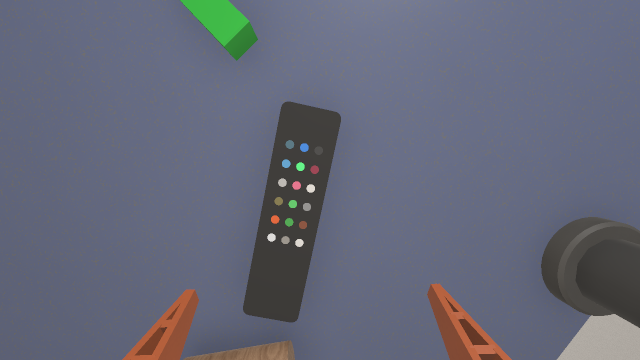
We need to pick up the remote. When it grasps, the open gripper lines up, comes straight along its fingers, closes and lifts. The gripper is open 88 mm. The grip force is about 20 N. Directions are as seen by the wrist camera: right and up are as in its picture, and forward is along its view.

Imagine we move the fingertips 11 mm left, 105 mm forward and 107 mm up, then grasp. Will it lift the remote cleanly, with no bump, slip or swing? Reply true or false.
false

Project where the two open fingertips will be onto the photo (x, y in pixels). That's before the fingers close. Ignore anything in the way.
(246, 97) and (359, 97)

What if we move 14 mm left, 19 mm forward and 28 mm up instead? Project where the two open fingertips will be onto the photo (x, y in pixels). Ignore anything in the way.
(185, 212) and (380, 209)

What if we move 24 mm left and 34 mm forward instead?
(182, 265) and (355, 261)

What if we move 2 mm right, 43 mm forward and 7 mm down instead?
(238, 272) and (399, 269)

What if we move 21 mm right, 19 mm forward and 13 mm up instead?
(264, 246) and (458, 242)
